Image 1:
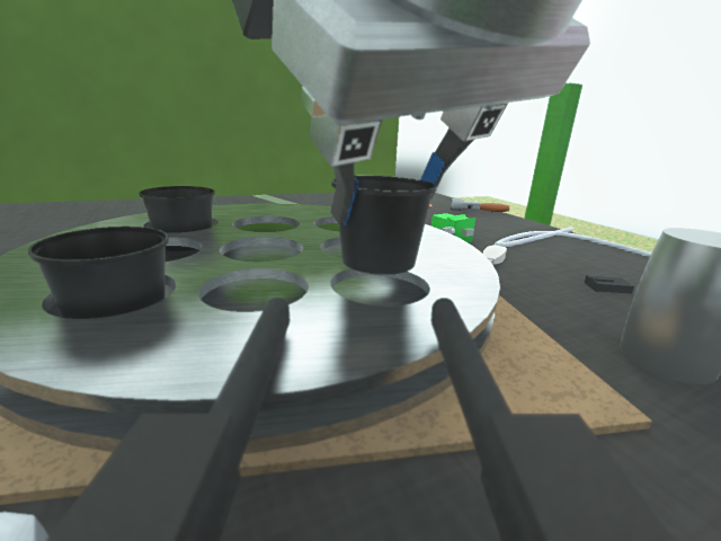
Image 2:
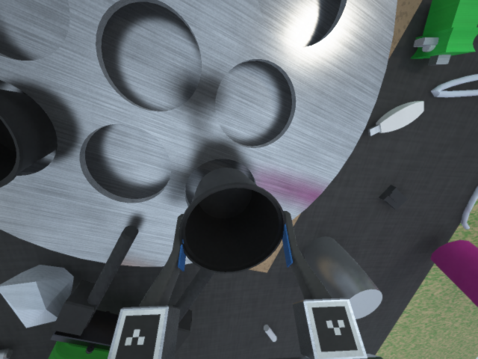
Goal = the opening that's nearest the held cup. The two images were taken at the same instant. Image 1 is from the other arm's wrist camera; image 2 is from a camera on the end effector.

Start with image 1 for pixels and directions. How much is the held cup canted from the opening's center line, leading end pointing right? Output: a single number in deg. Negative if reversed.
0
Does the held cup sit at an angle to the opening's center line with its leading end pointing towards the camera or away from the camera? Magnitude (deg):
0 degrees
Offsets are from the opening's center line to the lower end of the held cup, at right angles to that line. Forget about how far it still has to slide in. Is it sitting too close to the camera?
No
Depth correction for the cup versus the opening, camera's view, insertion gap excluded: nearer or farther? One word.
nearer
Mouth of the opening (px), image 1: x=380, y=283
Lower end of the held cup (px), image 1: x=378, y=261
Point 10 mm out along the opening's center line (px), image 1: x=381, y=265
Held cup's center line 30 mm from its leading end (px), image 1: x=382, y=202
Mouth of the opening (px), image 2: x=221, y=193
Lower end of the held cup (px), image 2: x=225, y=194
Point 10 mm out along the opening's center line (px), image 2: x=223, y=200
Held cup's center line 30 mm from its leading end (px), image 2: x=231, y=221
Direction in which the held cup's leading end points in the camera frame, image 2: [-0.18, -0.38, 0.91]
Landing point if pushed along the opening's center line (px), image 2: x=223, y=187
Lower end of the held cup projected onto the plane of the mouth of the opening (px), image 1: x=377, y=280
